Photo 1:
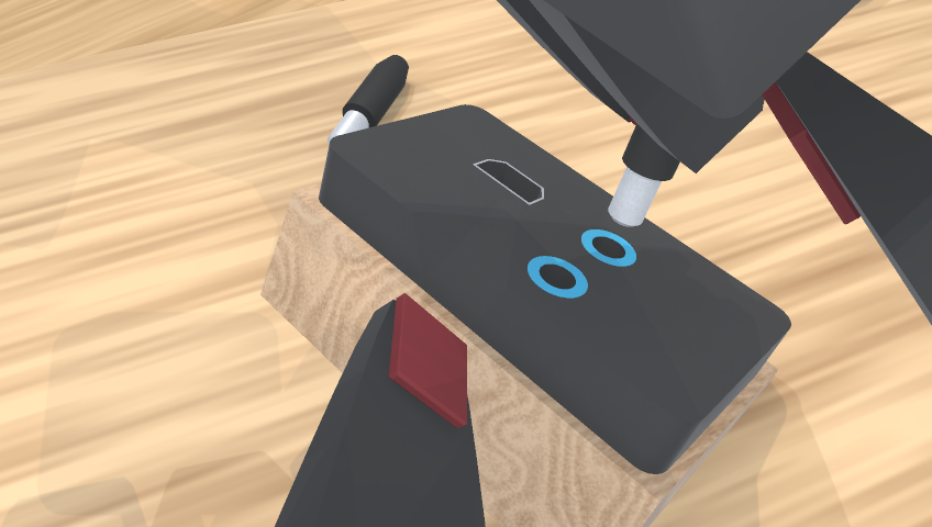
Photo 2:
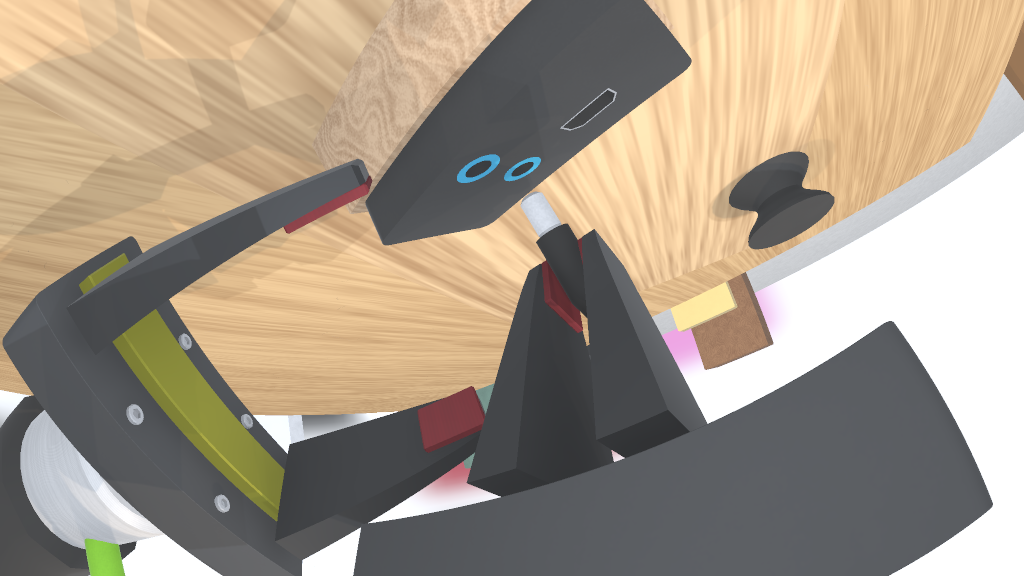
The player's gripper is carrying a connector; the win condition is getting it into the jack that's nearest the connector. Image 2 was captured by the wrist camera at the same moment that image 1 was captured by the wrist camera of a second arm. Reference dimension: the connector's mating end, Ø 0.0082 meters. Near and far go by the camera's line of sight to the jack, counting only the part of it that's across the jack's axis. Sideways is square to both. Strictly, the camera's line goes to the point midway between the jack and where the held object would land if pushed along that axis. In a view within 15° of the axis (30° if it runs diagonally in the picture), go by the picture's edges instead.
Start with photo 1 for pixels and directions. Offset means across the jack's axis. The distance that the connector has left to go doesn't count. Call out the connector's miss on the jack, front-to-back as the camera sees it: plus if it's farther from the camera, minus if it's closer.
-3 mm

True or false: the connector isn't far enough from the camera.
True

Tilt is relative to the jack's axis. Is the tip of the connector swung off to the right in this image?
Yes.

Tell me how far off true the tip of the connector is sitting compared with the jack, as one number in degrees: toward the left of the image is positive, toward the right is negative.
-2°

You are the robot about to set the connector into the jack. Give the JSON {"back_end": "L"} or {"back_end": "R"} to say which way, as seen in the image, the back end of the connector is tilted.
{"back_end": "L"}
